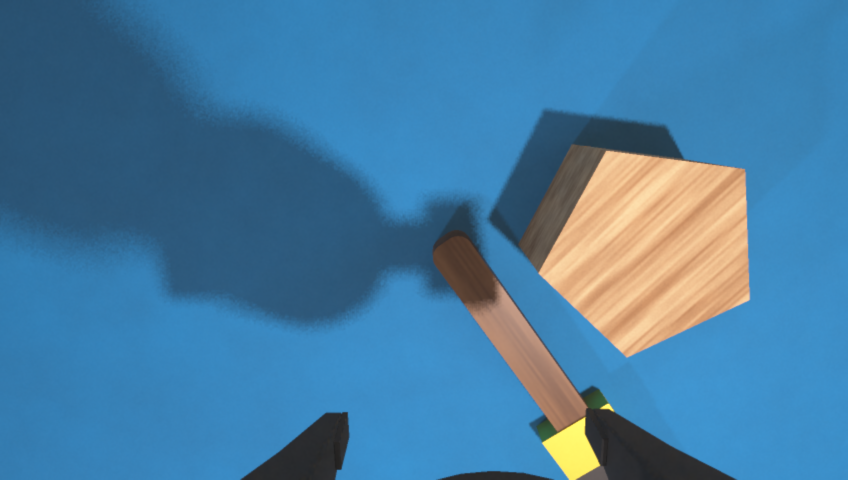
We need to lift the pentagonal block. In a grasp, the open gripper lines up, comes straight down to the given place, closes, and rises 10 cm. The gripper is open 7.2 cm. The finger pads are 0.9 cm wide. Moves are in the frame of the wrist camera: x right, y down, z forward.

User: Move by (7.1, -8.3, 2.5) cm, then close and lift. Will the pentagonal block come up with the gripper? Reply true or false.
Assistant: true

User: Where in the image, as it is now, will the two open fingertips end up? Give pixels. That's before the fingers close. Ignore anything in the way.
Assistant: (558, 166) and (761, 161)

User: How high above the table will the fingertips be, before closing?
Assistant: 3.8 cm

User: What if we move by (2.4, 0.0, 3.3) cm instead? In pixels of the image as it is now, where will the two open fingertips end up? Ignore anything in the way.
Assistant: (425, 392) and (620, 389)

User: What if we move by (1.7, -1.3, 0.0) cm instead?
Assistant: (404, 381) and (640, 377)
